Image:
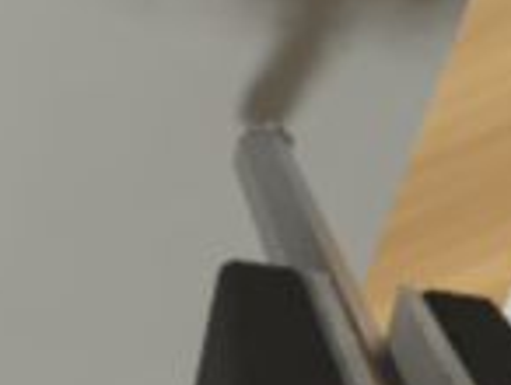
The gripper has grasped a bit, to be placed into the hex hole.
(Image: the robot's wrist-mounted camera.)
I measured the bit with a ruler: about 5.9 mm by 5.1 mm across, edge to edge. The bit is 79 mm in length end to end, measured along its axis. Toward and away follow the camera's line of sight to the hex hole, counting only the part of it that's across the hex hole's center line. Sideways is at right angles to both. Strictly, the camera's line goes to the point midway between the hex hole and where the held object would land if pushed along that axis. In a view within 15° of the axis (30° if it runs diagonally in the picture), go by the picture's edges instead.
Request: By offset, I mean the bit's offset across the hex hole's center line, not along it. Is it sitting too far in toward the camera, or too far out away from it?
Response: Too far in toward the camera

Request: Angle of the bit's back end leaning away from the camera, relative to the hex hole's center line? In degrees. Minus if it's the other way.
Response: -11

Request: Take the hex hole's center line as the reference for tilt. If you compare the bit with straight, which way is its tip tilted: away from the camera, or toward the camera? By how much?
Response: Away from the camera, 11 degrees

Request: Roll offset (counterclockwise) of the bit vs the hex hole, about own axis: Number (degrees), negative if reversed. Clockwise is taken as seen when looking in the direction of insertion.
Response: 4

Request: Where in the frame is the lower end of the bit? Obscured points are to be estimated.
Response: (259, 152)

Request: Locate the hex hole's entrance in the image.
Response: (267, 147)

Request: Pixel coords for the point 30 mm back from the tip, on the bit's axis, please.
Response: (302, 253)

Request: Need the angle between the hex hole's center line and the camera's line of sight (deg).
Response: 29°

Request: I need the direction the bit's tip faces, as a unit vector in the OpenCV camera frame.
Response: [-0.01, -0.32, 0.95]

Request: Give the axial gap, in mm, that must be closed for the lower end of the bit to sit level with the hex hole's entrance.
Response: 7.7 mm

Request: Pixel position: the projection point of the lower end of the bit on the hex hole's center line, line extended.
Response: (284, 179)

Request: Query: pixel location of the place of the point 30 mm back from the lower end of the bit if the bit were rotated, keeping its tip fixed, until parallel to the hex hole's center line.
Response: (337, 304)

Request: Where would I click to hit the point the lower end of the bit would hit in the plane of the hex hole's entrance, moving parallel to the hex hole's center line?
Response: (243, 121)
